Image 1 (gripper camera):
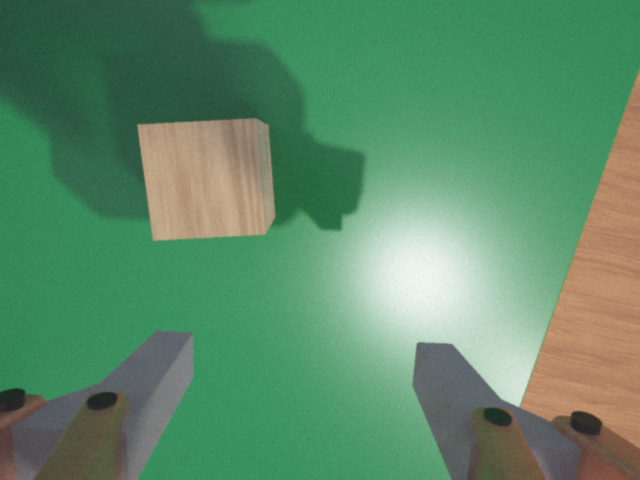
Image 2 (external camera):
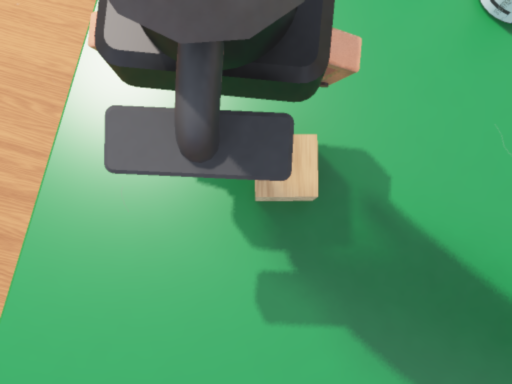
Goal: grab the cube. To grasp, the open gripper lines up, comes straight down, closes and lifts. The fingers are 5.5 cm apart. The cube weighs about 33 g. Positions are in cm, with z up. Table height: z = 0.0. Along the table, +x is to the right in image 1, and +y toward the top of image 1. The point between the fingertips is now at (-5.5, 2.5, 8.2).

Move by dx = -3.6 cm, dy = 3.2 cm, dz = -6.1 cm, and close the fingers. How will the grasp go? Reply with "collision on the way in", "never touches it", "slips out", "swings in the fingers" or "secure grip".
secure grip
